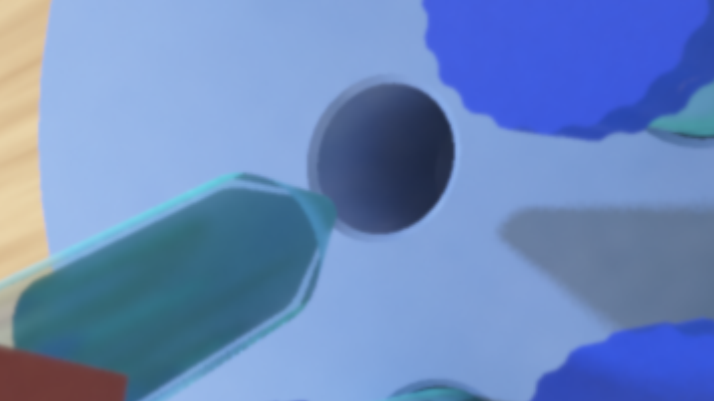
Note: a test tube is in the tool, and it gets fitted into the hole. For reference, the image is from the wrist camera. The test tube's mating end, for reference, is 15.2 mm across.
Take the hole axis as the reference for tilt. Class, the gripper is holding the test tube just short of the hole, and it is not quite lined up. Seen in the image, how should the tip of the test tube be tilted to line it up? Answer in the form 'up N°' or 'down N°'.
down 16.1°

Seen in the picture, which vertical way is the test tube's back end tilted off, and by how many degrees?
Down, 16.1°
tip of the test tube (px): (319, 212)
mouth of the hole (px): (380, 159)
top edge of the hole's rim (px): (389, 82)
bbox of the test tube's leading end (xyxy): [303, 194, 336, 230]
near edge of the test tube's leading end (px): (336, 213)
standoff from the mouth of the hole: 11 mm
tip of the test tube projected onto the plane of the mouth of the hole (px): (369, 213)
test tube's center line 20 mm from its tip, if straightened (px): (212, 211)
